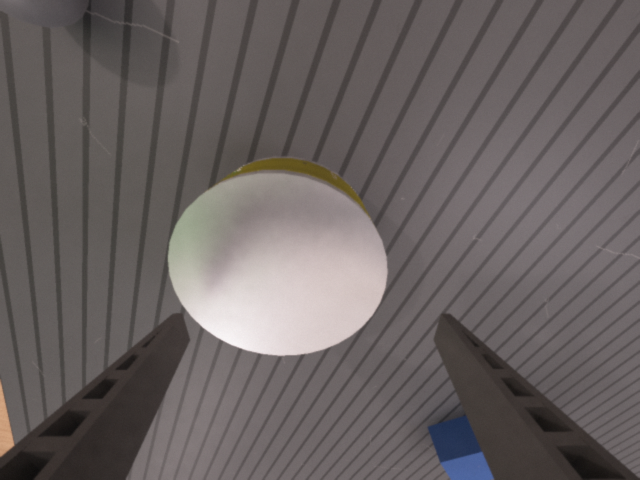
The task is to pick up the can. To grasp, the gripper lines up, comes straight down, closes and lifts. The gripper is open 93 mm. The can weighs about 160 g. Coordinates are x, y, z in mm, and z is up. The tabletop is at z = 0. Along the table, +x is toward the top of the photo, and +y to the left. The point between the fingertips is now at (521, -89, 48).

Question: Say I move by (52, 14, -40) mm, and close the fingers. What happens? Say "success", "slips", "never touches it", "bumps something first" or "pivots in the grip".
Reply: slips

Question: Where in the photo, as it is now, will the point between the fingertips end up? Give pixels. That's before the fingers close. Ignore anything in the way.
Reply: (279, 163)

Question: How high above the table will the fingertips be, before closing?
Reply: 8 mm

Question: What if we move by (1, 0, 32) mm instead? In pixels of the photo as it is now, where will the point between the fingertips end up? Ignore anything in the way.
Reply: (312, 416)

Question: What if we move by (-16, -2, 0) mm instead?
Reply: (319, 356)

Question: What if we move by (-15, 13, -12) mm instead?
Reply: (283, 332)

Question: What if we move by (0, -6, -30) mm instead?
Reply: (326, 279)

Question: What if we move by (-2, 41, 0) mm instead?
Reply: (203, 332)

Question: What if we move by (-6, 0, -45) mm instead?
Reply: (313, 272)

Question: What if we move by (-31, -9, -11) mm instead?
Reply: (333, 358)
